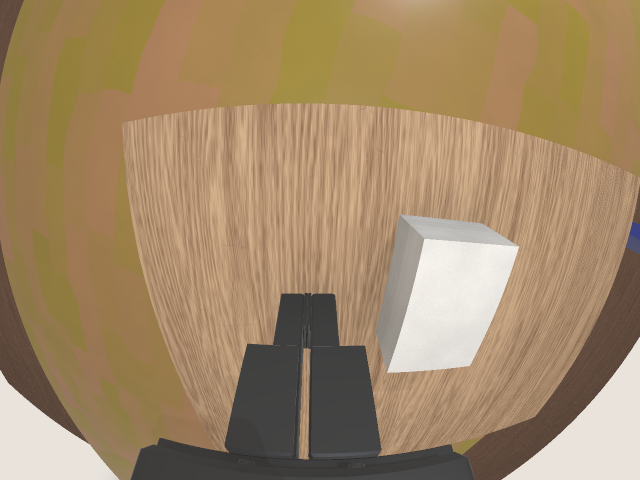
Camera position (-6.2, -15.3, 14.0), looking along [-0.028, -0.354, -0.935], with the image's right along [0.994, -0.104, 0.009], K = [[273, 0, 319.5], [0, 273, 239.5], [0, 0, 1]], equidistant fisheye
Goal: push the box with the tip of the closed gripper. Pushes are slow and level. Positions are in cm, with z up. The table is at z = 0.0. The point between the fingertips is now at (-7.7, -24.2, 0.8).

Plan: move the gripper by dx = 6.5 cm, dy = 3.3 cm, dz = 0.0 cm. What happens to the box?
It slides, and turns clockwise by about 30° (seen from above).

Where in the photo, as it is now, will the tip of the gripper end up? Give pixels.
(420, 240)

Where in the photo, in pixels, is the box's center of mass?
(440, 296)

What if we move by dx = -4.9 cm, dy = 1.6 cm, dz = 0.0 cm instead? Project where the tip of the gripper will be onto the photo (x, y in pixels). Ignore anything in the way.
(222, 287)

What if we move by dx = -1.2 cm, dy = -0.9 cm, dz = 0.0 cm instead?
(290, 318)

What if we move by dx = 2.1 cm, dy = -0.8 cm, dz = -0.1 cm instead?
(345, 310)

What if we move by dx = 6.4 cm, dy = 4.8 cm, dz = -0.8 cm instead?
(414, 210)

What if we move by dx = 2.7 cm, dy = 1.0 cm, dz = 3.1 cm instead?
(361, 320)
